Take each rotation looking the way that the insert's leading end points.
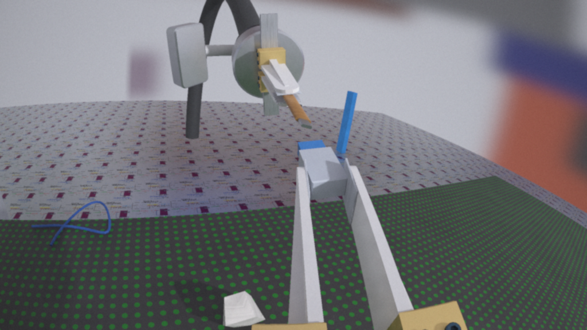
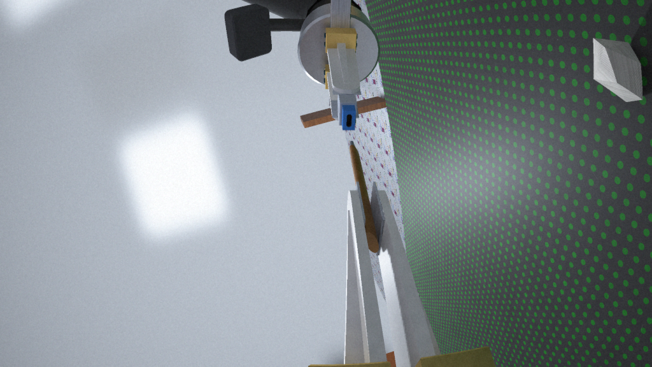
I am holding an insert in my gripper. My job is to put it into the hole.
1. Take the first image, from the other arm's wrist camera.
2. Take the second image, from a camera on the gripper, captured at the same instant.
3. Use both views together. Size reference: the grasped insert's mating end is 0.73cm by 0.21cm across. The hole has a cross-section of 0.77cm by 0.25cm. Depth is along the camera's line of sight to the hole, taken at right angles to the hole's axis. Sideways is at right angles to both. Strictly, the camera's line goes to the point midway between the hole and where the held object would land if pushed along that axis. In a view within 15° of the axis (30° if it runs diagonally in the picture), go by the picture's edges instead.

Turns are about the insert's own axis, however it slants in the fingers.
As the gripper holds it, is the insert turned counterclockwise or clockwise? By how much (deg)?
counterclockwise, 22°
